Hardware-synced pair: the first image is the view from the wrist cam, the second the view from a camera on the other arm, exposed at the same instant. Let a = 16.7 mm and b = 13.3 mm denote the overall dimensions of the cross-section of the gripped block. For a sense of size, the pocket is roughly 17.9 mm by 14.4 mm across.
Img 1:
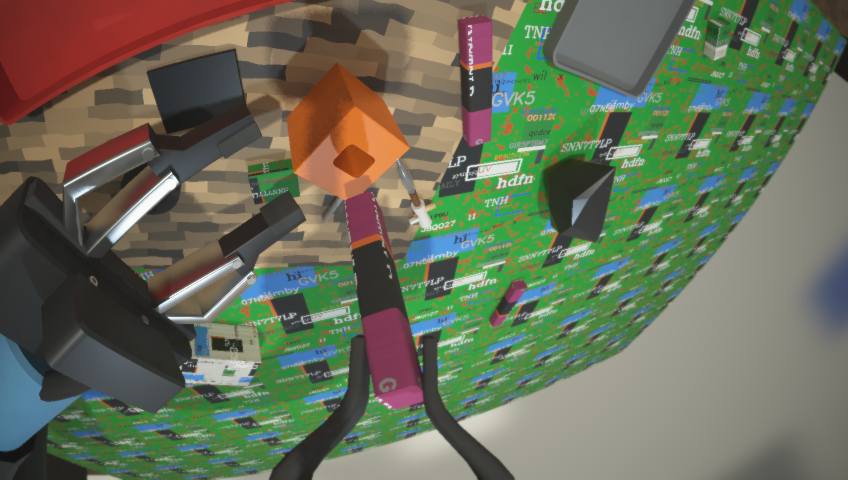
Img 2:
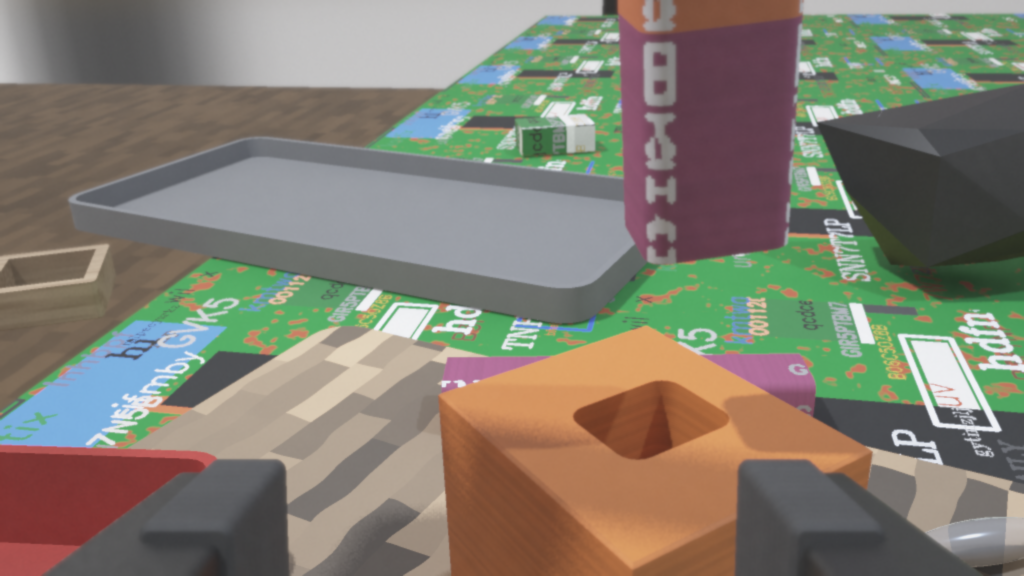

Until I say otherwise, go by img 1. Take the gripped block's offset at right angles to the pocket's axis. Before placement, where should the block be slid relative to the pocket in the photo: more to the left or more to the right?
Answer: It should be slid more to the right.

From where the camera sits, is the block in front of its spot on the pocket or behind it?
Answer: behind

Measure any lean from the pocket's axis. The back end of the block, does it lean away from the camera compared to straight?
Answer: No

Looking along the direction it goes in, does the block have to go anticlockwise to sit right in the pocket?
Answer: Yes

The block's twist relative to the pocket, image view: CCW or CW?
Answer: CW

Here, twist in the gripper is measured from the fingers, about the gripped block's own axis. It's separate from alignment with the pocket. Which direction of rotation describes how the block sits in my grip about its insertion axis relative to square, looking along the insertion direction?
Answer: Counterclockwise

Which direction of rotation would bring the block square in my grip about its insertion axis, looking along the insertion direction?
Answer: Clockwise

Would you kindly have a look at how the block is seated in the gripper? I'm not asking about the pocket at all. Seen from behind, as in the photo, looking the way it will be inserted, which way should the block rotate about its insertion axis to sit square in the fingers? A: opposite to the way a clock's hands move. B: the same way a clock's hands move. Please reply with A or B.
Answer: B

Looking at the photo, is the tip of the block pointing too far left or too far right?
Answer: It's pointing too far right.
